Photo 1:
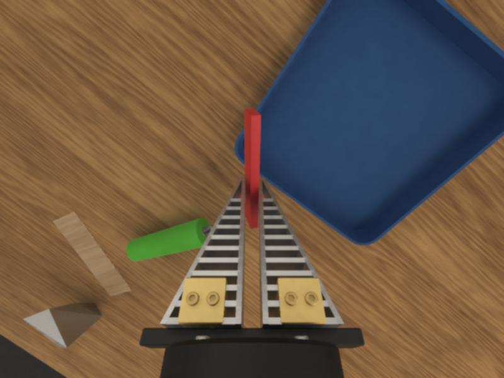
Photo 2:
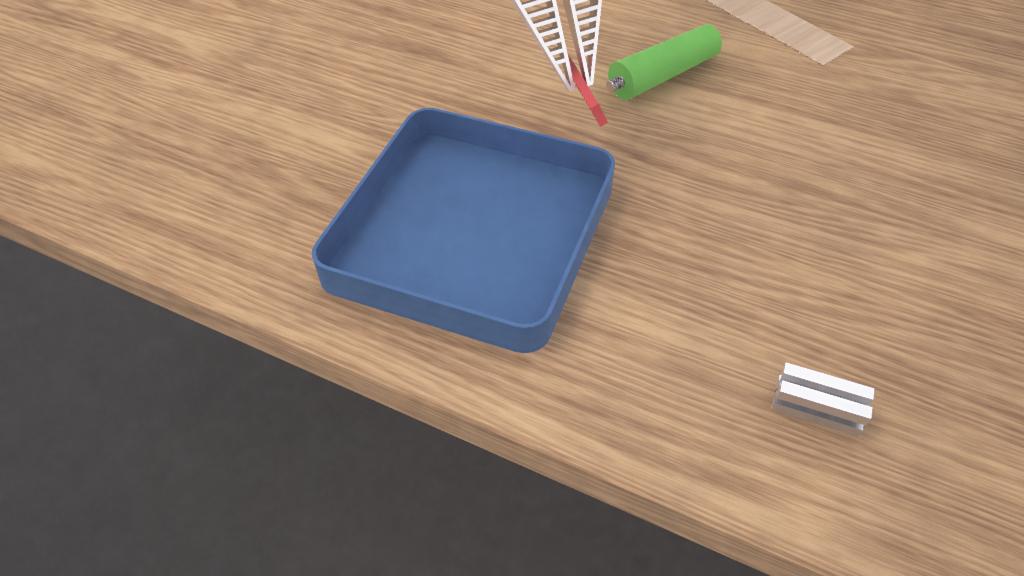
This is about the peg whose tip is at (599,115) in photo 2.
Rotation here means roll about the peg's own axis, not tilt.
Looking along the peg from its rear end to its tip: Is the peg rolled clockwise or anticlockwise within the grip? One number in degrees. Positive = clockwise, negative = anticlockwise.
16
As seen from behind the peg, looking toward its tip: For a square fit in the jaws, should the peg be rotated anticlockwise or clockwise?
Anticlockwise
